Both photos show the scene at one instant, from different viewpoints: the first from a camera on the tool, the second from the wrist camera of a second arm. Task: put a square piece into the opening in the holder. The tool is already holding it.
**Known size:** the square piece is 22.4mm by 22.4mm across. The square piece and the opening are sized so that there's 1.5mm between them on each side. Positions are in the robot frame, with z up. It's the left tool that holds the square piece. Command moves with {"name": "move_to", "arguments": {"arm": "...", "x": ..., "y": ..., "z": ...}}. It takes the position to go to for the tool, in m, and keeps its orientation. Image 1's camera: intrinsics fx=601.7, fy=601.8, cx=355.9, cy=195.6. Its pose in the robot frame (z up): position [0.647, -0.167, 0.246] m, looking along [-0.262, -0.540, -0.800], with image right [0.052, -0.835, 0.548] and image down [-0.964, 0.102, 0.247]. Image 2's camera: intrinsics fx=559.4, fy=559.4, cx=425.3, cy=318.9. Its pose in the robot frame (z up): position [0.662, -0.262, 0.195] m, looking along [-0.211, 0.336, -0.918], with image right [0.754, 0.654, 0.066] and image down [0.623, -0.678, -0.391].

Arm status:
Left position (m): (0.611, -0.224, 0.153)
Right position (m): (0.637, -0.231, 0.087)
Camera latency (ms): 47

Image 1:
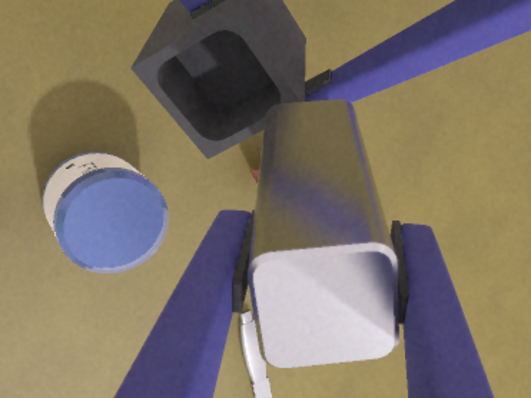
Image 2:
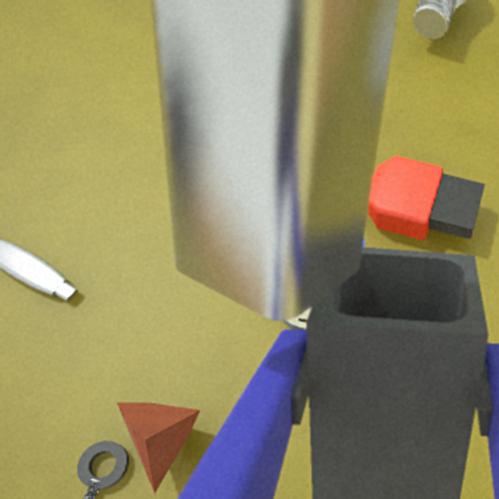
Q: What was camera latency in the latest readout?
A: 47 ms
